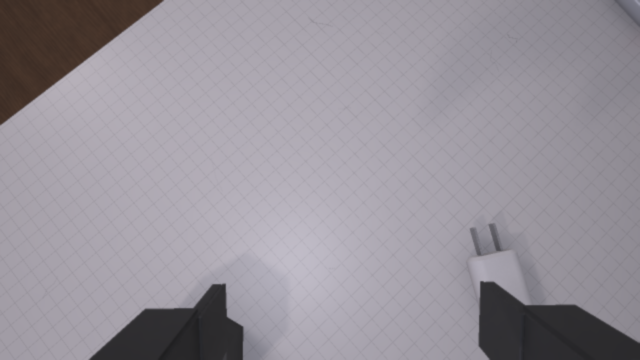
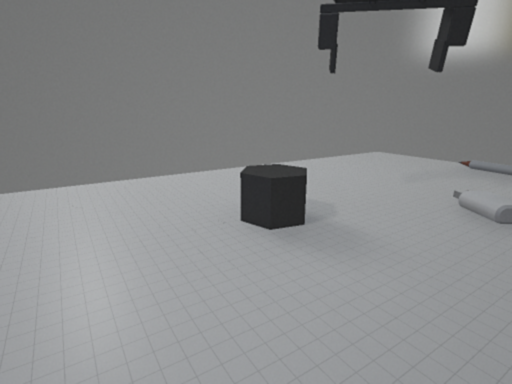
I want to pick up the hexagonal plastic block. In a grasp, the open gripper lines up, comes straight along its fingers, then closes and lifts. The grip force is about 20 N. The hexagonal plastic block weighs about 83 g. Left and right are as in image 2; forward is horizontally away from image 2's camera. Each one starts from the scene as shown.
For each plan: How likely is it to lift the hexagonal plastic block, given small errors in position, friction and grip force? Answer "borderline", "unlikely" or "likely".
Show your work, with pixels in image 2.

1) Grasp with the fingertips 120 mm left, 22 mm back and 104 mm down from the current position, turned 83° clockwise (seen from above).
Open fingertips: (235, 211) and (242, 185)
Their height above the table: 16 mm
Way in: clear.
The fingers overlap it by 23 mm from their tips.
They only catch its edge, so the first finger pushes it aside.
Answer: unlikely

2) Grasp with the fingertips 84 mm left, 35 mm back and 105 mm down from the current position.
Open fingertips: (235, 200) and (330, 205)
Their height above the table: 14 mm
Way in: clear.
The fingers overlap it by 30 mm from their tips.
Width at the pads: 51 mm
Once gripped, the pads press on it head-on.
Weight: about 83 g
Center of mass: (274, 193)
The pads can hold that.
Answer: likely

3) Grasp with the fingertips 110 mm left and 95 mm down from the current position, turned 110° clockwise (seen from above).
Open fingertips: (226, 189) and (270, 172)
Their height above the table: 24 mm
Way in: clear.
The fingers overlap it by 14 mm from their tips.
They only catch its edge, so the first finger pushes it aside.
Answer: unlikely

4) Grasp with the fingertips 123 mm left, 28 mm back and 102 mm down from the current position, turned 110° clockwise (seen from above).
Open fingertips: (206, 209) and (258, 186)
Their height above the table: 17 mm
Way in: clear.
The fingers overlap it by 22 mm from their tips.
They only catch its edge, so the first finger pushes it aside.
Answer: unlikely

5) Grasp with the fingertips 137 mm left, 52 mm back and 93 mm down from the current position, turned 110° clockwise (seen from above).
Open fingertips: (177, 207) and (241, 183)
Their height above the table: 26 mm
Way in: a finger hits the hexagonal plastic block at (246, 167).
Answer: unlikely

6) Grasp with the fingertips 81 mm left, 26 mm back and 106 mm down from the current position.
Open fingertips: (239, 198) and (331, 203)
Their height above the table: 13 mm
Way in: clear.
The fingers overlap it by 31 mm from their tips.
Width at the pads: 51 mm
Once gripped, the pads press on it head-on.
Weight: about 83 g
Center of mass: (274, 193)
The pads can hold that.
Answer: likely

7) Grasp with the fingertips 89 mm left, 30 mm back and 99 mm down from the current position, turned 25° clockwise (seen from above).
Open fingertips: (238, 186) and (319, 201)
Their height above the table: 20 mm
Way in: clear.
The fingers overlap it by 23 mm from their tips.
Width at the pads: 58 mm
Once gripped, the pads press on it head-on.
Weight: about 83 g
Center of mass: (274, 193)
The pads can hold that.
Answer: likely

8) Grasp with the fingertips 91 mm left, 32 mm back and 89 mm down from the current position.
Open fingertips: (227, 180) and (322, 185)
Their height above the table: 30 mm
Way in: clear.
The fingers overlap it by 13 mm from their tips.
Width at the pads: 50 mm
Once gripped, the pads press on it head-on.
Weight: about 83 g
Center of mass: (274, 193)
The pads can hold that.
Answer: likely
